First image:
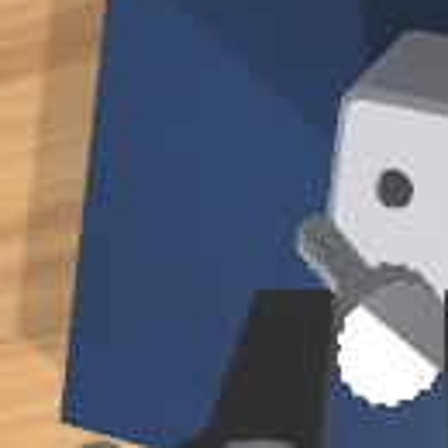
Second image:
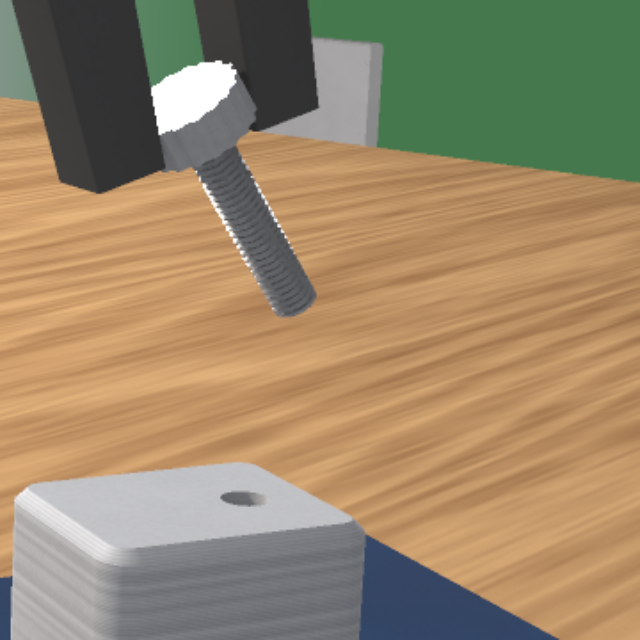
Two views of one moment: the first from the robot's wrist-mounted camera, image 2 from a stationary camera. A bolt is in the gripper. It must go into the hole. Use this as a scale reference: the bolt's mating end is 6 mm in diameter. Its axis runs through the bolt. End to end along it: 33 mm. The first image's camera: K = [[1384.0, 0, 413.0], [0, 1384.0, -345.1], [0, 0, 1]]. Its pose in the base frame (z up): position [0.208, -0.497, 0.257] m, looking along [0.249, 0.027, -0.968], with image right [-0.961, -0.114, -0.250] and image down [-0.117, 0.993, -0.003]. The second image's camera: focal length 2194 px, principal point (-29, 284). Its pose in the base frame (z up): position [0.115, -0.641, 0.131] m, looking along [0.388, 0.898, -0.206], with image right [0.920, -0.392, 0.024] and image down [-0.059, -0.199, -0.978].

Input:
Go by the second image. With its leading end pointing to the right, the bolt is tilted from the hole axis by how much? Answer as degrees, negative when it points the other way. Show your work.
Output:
Leading end at (295, 303)
30 mm back along its center line: (191, 115)
If it were straight, that would be at (308, 64)
The difference has a component of 113.4 px to the left
At about 8.33 px/mm, that's 113.4 / 8.33 = 13.6 mm
Its rear end leans asin(13.6 / 30) = 27° that way, so its leading end points to the right
Answer: 27
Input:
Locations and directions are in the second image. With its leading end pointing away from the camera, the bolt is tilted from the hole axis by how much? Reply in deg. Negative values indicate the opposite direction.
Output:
24
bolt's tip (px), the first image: (315, 234)
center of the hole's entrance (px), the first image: (393, 189)
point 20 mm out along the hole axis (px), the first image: (356, 241)
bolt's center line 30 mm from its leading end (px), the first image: (388, 332)
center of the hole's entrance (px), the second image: (244, 498)
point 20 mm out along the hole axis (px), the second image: (252, 346)
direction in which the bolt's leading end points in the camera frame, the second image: [0.48, 0.75, 0.45]
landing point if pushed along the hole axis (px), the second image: (284, 500)
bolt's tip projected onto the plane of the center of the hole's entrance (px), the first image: (368, 168)
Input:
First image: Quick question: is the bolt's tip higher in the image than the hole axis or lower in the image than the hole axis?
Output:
higher
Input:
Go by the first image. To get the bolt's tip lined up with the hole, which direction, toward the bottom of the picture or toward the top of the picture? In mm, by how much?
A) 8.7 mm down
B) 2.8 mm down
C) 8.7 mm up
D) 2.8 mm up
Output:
B
